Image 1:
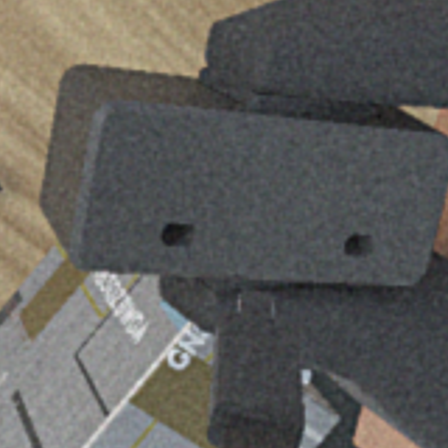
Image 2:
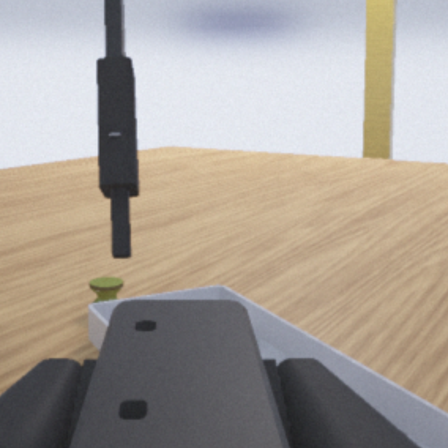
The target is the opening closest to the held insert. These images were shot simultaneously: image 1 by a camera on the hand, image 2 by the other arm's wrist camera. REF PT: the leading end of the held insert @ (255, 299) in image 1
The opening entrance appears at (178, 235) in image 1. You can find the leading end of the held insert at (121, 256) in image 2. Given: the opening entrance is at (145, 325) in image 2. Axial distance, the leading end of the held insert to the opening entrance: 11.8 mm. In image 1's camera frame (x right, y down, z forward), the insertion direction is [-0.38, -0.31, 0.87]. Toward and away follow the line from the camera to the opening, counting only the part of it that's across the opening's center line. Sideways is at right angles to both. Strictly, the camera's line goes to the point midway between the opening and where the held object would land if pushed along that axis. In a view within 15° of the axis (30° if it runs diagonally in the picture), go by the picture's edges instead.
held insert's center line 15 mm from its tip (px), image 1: (256, 363)
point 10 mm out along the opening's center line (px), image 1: (206, 268)
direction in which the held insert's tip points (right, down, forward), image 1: [-0.01, -0.31, 0.95]
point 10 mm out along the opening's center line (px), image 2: (145, 258)
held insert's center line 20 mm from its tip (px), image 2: (117, 117)
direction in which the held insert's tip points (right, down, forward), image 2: [0.06, 0.95, -0.29]
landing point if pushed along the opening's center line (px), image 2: (122, 341)
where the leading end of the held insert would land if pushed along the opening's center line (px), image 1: (220, 259)
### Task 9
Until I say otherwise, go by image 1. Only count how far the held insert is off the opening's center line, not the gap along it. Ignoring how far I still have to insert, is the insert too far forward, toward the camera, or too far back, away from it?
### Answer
It's too far back.
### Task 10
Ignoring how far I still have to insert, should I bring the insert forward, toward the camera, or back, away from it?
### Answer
I should bring it forward.
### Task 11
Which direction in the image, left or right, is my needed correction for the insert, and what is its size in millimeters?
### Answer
Left, 1.9 mm
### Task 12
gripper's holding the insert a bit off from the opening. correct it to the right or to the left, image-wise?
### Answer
to the left
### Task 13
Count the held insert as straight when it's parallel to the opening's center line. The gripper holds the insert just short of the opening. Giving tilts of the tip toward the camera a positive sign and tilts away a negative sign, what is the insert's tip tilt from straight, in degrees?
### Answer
-14.3°
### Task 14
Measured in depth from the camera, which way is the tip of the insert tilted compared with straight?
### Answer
Away from the camera
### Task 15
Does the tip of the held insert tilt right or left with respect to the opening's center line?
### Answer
right
